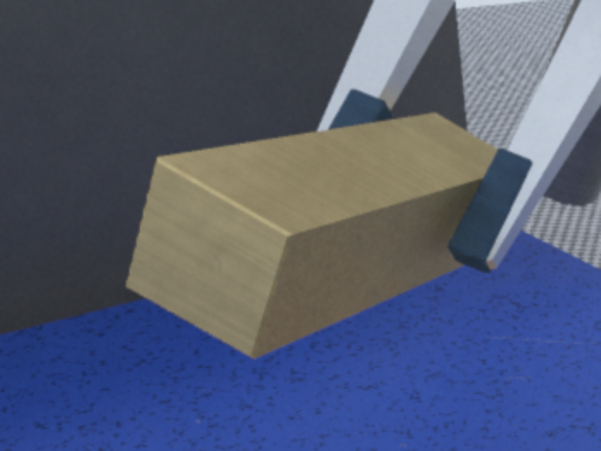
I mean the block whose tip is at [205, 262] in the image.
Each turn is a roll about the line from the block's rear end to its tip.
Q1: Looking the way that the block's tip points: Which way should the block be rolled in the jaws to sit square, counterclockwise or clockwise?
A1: clockwise

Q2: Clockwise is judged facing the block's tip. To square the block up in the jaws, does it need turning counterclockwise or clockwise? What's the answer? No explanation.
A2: counterclockwise

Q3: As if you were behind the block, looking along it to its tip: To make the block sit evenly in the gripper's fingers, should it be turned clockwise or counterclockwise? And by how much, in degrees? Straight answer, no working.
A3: clockwise, 9°

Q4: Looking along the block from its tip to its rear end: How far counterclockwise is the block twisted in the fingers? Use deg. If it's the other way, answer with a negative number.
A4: -9
